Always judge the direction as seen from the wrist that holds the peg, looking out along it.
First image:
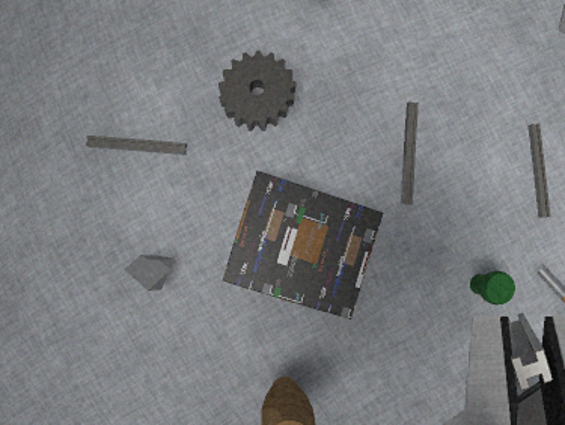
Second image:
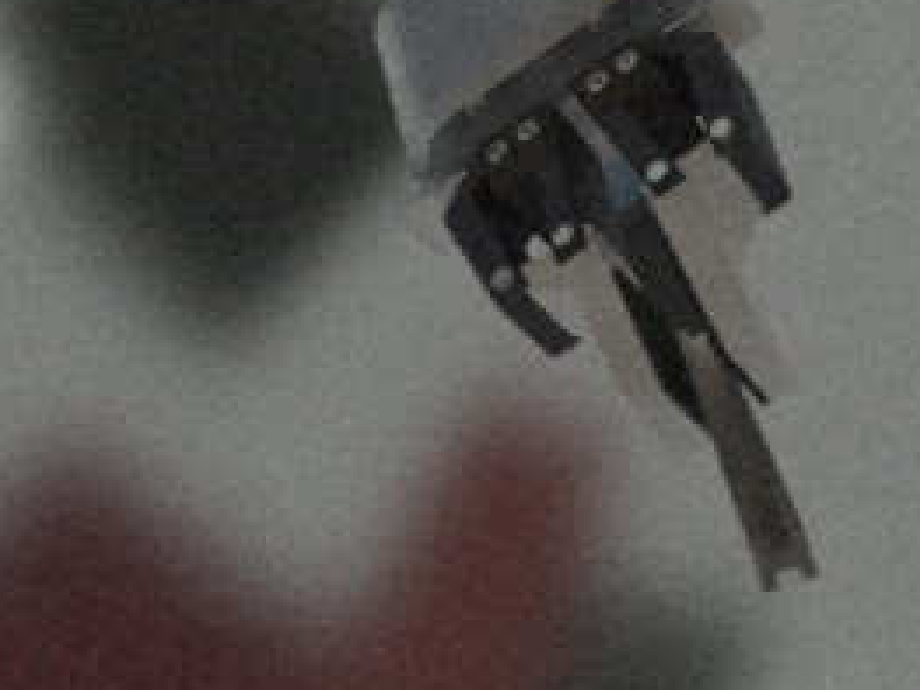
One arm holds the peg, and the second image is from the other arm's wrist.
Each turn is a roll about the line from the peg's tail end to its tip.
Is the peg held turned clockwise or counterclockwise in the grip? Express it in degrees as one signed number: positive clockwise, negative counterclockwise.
-18

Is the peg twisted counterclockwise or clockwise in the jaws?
counterclockwise

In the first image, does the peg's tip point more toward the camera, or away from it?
away

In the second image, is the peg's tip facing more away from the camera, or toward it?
toward
